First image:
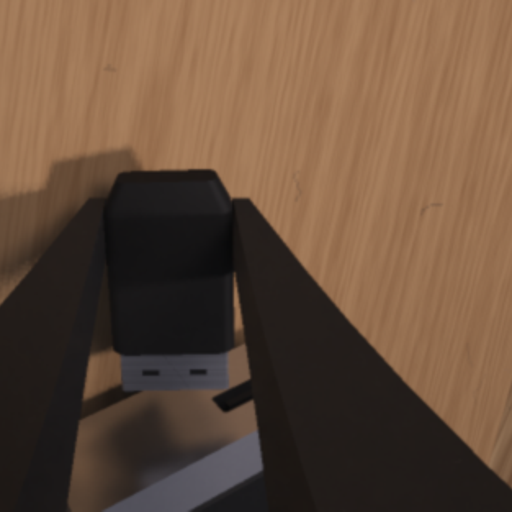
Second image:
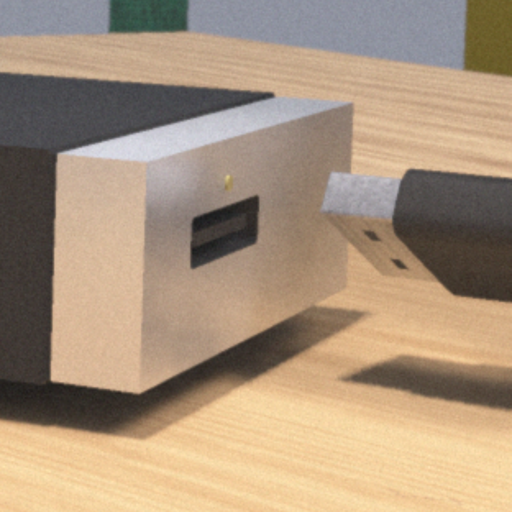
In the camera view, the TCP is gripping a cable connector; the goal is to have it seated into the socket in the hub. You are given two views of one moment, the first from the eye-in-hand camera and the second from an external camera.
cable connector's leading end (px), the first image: (175, 382)
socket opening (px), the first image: (260, 384)
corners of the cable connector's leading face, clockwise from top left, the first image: (124, 375), (227, 373), (229, 389), (121, 391)
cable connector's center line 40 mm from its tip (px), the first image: (168, 215)
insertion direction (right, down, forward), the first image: [0.14, 0.94, 0.31]
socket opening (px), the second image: (225, 230)
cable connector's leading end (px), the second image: (357, 224)
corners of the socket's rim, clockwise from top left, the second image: (191, 218), (259, 193), (257, 242), (189, 270)
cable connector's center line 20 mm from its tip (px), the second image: (506, 241)
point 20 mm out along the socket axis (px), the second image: (383, 247)
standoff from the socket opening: 10 mm
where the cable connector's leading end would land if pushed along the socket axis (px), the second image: (280, 217)
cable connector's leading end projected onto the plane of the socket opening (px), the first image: (182, 419)

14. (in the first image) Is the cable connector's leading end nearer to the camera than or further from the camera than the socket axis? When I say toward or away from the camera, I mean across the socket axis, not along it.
nearer

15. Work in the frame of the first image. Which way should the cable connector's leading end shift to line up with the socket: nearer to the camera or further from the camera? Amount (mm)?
further, 8 mm

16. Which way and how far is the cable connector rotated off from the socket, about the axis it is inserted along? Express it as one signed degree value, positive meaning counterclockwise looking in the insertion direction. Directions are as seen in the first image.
-28°

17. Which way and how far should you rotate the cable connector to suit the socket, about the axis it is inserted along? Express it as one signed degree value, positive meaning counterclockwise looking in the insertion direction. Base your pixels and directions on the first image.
+28°

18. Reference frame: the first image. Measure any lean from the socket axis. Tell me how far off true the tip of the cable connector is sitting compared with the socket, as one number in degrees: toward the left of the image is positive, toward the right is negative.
6°

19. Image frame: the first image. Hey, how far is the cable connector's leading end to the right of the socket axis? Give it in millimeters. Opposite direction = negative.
-19

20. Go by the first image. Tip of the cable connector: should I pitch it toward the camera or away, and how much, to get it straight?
Away, 2°

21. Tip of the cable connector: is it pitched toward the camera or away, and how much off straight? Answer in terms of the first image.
Toward, 2°
